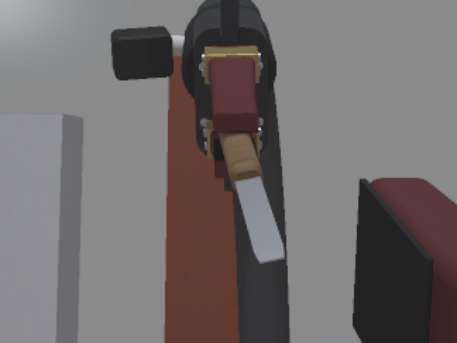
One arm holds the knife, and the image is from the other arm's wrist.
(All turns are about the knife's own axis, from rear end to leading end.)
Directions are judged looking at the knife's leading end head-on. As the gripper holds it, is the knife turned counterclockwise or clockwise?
Counterclockwise
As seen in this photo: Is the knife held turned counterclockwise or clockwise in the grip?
Counterclockwise
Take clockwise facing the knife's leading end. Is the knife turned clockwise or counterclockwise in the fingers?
Counterclockwise
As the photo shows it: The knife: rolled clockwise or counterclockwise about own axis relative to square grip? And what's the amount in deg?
Counterclockwise, 10.4°
